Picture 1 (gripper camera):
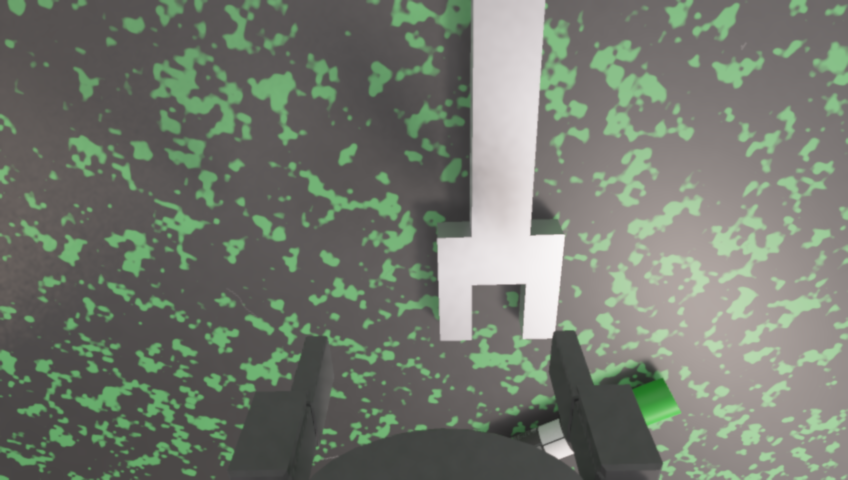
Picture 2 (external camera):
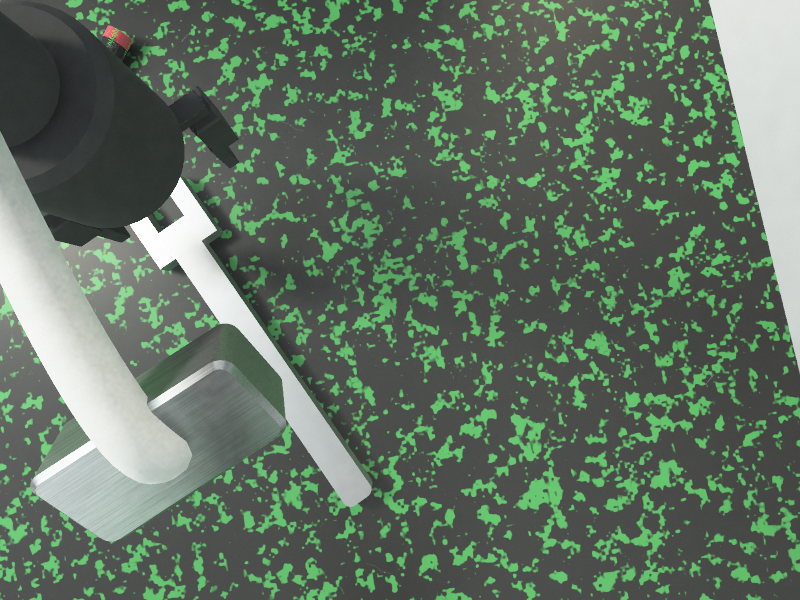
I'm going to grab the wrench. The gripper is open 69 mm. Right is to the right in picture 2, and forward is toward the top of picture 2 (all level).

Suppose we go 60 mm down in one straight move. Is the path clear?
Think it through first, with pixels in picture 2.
Path of the gripper's tip: [172, 190] to [212, 214]
Height above the table: 53 mm to -7 mm
After 42 mm, a finger hits the wrench at [149, 240].
Answer: No
